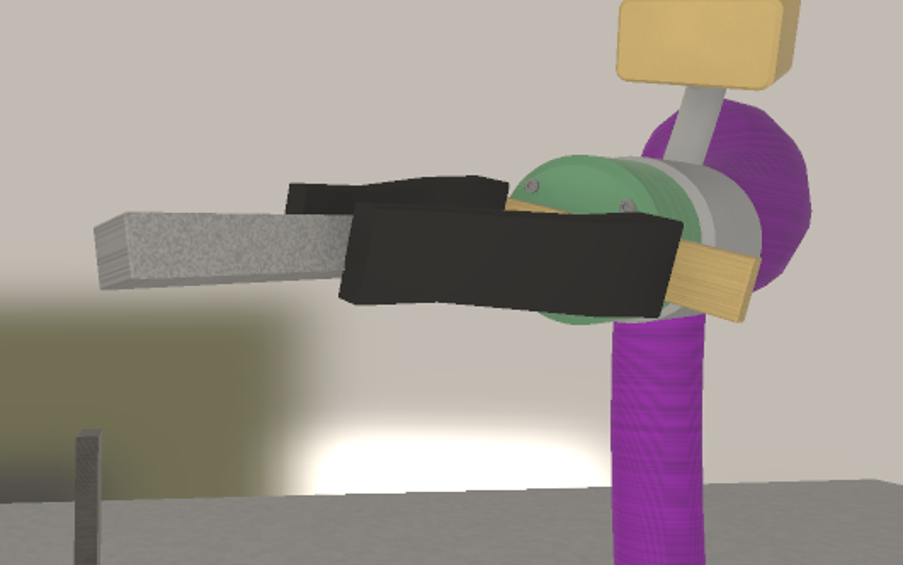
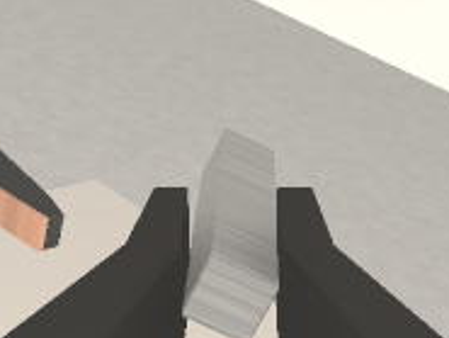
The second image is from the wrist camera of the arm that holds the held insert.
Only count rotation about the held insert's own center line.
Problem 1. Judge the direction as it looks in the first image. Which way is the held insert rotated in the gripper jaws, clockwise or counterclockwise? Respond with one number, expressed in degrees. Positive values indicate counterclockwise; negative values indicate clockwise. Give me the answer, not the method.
+26
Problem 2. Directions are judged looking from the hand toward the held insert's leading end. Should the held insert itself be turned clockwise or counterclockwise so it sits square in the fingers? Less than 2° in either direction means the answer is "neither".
counterclockwise
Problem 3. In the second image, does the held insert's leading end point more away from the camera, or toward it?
away
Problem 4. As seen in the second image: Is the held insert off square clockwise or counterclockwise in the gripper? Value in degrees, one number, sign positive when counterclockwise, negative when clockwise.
-26
